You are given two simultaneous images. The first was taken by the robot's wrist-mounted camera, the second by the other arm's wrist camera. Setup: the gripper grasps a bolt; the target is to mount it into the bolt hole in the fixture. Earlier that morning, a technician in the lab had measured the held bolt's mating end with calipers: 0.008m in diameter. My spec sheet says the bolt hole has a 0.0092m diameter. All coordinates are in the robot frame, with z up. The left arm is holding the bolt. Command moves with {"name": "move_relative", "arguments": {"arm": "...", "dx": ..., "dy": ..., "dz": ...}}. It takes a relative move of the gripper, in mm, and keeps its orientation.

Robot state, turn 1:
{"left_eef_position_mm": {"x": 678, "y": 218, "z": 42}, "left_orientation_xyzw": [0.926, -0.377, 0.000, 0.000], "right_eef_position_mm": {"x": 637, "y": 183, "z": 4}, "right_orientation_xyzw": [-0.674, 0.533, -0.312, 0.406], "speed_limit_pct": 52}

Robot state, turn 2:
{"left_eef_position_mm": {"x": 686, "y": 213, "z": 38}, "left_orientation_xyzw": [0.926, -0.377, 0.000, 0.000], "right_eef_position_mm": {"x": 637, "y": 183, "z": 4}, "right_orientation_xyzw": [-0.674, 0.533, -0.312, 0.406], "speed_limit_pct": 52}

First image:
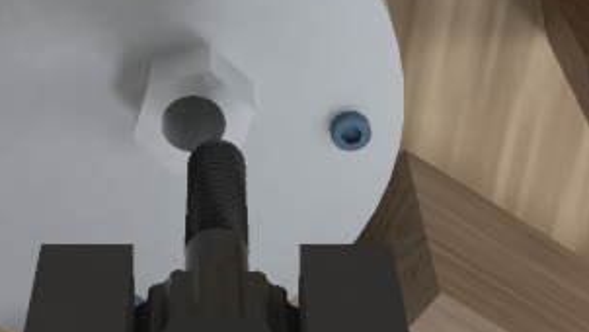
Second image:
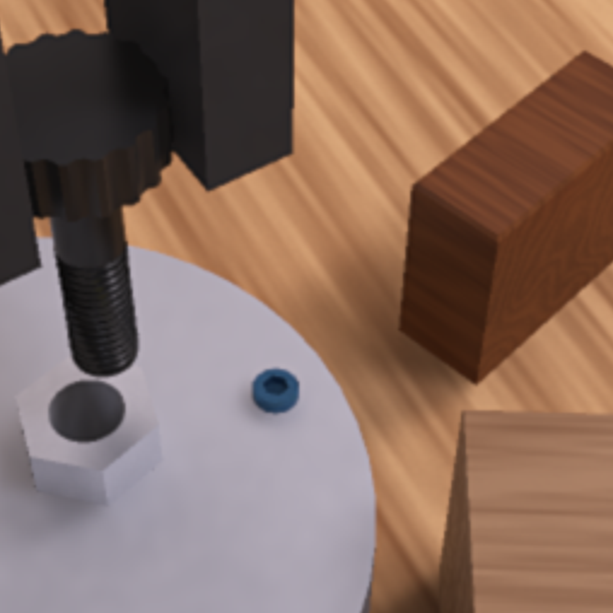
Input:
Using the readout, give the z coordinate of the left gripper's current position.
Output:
38 mm
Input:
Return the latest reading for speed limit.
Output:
52%
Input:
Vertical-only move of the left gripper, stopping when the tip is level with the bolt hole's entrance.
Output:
{"name": "move_relative", "arguments": {"arm": "left", "dx": 0, "dy": 0, "dz": -9}}
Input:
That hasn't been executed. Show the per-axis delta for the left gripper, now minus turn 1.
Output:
{"x": 8, "y": -5, "z": -4}
